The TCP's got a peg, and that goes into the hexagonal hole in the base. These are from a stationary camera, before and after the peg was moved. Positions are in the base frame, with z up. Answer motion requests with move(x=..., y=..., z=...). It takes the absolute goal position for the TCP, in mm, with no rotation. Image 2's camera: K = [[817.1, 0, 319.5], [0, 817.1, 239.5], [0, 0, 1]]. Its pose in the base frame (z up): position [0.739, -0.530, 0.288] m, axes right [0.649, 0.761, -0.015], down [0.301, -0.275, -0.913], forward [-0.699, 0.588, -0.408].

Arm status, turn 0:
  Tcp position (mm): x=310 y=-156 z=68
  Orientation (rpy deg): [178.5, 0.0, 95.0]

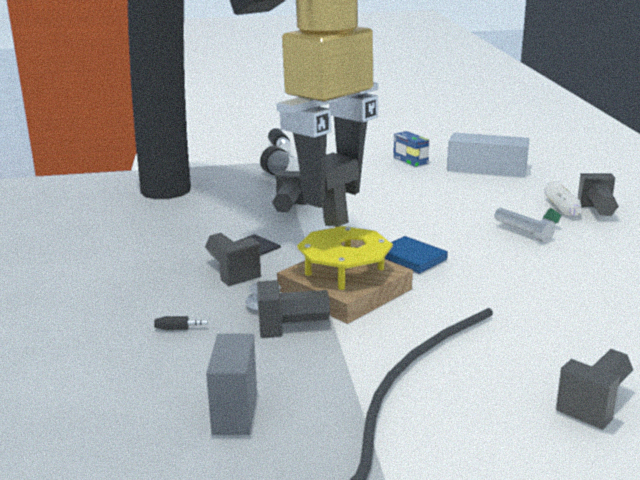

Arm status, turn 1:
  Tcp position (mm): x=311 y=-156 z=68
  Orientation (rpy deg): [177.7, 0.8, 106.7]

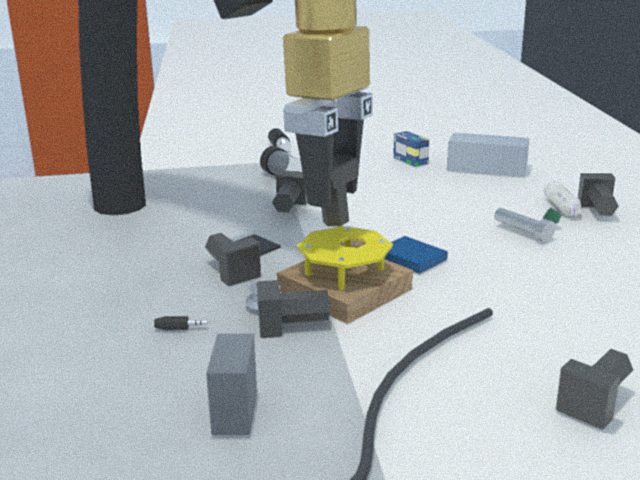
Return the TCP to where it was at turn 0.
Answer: move(x=310, y=-156, z=68)
